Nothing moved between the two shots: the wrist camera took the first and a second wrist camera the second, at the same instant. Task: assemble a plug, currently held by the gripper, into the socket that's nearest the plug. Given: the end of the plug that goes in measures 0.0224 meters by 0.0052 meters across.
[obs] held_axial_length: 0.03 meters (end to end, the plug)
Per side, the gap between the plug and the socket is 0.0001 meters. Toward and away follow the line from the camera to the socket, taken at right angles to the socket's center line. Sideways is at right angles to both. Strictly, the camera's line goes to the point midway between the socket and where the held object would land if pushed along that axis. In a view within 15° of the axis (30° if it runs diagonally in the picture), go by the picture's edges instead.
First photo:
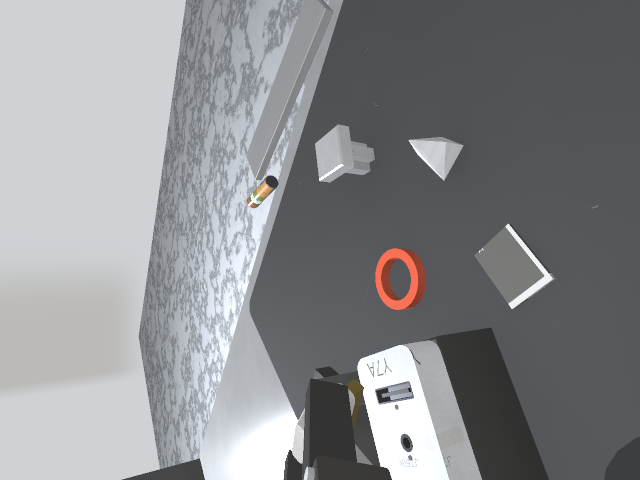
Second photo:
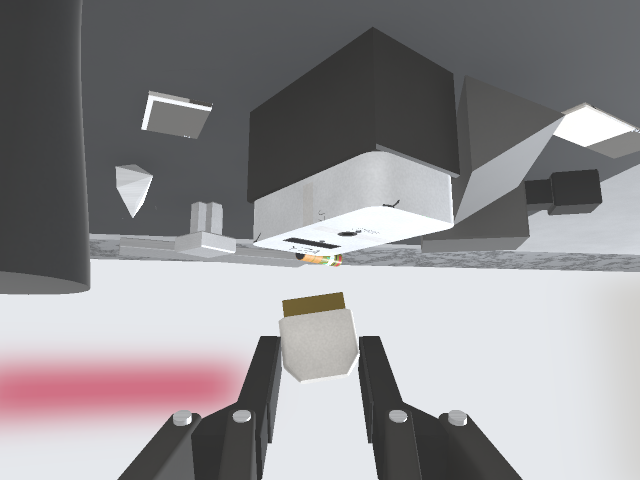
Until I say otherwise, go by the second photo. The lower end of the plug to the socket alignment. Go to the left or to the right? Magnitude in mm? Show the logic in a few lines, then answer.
Leading end at (312, 298), socket at (312, 243)
Gap along the axis ≈ 20.8 mm
Pushed straight in, it lands at (312, 243)
Its miss has a component of 0.1 px to the right
Scale that way ≈ 2.64 px/mm
Offset = 0.1 / 2.64 = 0.0 mm
Answer: 0.0 mm
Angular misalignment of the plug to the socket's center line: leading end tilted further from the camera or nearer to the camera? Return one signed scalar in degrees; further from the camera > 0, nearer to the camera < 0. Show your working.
If it were straight, the plug would be seen about 84° from end-on
It's seen about 69° from end-on
Its tail end leans 84 - 69 = 15° nearer to the camera, so its leading end points further from the camera
Answer: 15
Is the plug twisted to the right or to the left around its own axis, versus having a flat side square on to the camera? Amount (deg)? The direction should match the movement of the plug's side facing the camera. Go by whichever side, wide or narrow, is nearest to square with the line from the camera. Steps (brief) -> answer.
Across its leading end, its midline runs from (282, 302) to (342, 294)
Square to the camera, that would run from (282, 302) to (342, 293)
So it's rolled about 1° to the right
Answer: Right, 1 degree
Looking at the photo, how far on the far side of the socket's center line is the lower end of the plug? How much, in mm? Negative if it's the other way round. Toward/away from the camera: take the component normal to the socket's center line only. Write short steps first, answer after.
The second photo: leading end at (312, 298), socket at (312, 243)
The first photo: leading end at (354, 403), socket at (393, 393)
Let g be the gap along the axis, d the offset away from the second photo's camera, and s the offset to the right in the second photo
s ≈ 0.0 mm
In the second photo it looks 20.3 mm out along the axis: 0.98 g + 0.22 d = 20.3
In the first photo it looks 0.0 mm across the axis (down is positive): -0.79 d + 0.61 s = 0.0
Solving: g = 20.7 mm, d = 0.0 mm
Answer: 0.0
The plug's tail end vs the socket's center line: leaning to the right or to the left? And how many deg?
Right, 8 degrees
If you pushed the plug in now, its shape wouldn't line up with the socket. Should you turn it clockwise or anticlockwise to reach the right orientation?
Turn it clockwise.
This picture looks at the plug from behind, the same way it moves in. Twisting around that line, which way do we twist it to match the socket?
Clockwise.
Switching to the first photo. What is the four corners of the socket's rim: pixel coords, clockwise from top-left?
(375, 390), (408, 382), (412, 396), (379, 403)
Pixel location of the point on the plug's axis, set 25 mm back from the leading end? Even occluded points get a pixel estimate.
(308, 437)
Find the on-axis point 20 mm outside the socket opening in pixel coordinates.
(356, 402)
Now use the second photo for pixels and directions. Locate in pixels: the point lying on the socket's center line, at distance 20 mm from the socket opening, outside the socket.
(312, 296)
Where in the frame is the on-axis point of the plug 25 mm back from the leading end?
(322, 365)
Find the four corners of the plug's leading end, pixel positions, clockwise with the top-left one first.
(281, 300), (342, 291), (342, 296), (283, 305)
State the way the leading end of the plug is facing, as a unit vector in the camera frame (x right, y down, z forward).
[-0.14, -0.87, 0.46]
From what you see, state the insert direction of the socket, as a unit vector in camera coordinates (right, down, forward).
[0.00, -0.97, 0.22]
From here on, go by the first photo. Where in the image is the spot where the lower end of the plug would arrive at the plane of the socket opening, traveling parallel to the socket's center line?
(393, 393)
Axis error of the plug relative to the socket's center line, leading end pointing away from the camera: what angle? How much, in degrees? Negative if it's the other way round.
3
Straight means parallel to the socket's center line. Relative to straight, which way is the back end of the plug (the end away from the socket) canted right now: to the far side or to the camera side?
Camera side
